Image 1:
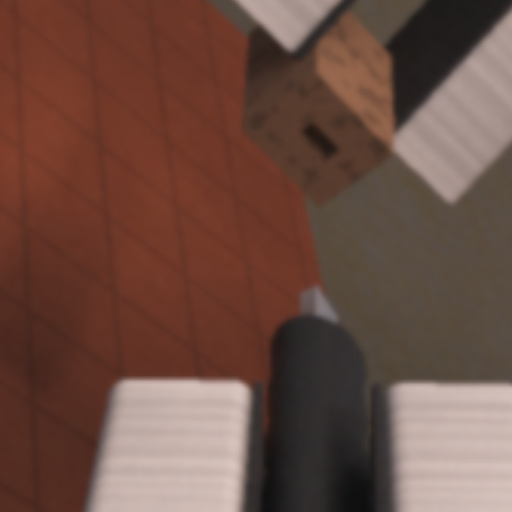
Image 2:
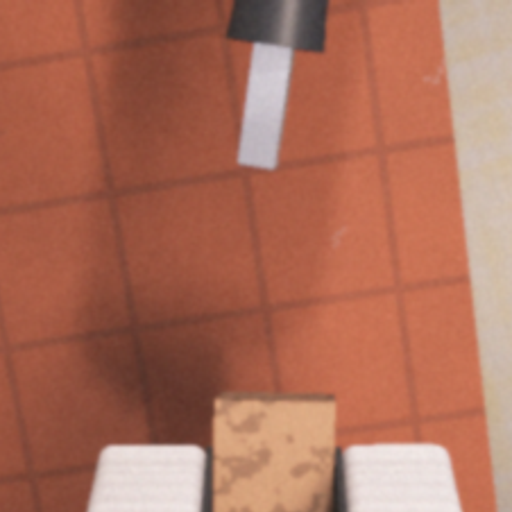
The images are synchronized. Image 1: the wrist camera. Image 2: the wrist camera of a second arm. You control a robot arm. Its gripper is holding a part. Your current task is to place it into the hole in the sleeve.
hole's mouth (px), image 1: [318, 142]
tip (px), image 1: [319, 304]
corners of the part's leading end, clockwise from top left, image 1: [300, 292], [316, 284], [337, 316], [321, 324]
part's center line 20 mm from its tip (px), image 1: [317, 395]
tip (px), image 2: [257, 166]
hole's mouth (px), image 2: [276, 396]
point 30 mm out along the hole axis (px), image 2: [281, 139]
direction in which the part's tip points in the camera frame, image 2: [-0.15, 0.94, 0.32]
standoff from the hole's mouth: 27 mm
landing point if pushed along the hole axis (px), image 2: [254, 394]
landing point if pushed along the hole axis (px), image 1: [321, 167]

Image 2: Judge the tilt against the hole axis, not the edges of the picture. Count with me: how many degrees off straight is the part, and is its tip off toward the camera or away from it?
7 degrees, away from the camera.

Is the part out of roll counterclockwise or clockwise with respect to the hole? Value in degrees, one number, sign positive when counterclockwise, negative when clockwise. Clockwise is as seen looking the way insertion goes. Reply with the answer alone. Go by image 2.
-9

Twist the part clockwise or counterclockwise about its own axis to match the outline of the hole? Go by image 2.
counterclockwise

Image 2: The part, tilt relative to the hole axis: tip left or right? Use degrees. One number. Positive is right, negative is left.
-8

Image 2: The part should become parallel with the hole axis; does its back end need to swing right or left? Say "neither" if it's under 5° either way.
left

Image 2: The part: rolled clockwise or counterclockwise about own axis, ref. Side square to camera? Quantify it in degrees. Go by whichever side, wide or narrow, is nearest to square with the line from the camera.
Unclear from this view: somewhere between 31° clockwise and 2° clockwise. A closer look or another angle would help.

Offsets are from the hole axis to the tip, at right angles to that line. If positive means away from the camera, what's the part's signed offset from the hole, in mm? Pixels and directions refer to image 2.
+2 mm

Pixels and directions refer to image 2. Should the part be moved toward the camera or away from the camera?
toward the camera

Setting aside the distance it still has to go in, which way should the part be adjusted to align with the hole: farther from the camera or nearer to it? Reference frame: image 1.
Nearer
